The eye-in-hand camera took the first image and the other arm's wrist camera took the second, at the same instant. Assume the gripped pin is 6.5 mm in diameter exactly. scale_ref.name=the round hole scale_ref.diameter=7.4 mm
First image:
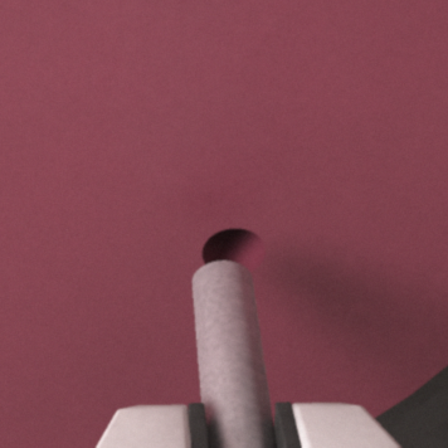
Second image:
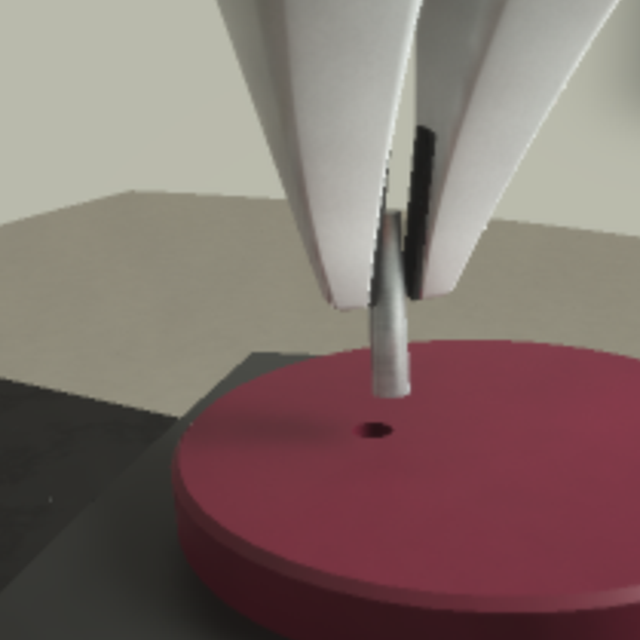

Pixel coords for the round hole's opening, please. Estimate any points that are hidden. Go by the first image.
[233, 252]
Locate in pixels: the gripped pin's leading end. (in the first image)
[222, 281]
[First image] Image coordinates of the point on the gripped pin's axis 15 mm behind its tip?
[236, 409]
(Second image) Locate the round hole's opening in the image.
[372, 430]
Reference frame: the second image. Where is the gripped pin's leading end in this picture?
[391, 392]
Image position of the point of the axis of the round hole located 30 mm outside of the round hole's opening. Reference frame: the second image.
[369, 265]
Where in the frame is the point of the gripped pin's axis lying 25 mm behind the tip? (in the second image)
[383, 249]
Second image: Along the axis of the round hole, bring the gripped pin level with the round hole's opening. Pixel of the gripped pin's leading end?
[391, 433]
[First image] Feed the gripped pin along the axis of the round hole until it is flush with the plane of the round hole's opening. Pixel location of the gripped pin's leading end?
[215, 231]
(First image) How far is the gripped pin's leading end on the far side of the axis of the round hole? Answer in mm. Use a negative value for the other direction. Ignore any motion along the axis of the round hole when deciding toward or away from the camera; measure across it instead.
-3.5
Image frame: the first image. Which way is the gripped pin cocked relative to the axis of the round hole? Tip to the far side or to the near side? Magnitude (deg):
Near side, 5°
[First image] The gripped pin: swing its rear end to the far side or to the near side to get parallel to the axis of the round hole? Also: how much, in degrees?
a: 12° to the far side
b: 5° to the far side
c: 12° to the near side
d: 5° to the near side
d
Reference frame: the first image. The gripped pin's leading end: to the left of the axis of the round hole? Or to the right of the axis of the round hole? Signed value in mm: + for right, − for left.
-1.7
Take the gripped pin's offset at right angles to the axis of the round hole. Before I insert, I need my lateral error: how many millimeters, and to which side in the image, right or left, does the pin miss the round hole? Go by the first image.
1.7 mm, left
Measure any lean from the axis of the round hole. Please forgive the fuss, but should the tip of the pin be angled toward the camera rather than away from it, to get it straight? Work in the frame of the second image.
No
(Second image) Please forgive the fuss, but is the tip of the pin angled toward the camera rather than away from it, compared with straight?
Yes
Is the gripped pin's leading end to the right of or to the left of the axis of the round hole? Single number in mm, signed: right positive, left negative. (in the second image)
3.4
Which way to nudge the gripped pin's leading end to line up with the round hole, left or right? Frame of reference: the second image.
Left
